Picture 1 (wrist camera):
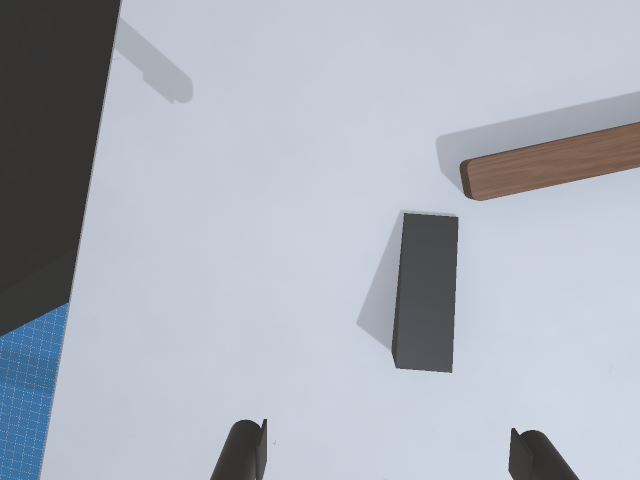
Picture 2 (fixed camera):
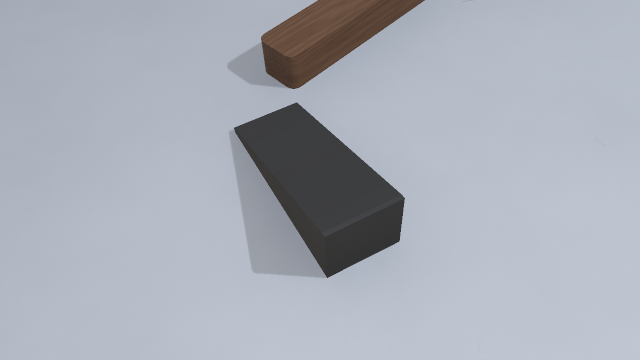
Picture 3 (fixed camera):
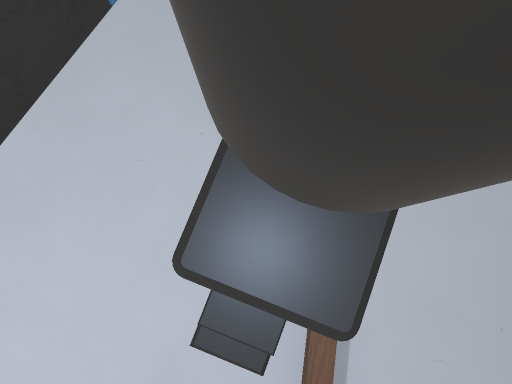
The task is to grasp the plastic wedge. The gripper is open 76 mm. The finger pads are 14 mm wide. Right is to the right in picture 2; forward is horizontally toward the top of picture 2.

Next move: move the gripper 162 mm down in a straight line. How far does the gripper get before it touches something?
About 155 mm
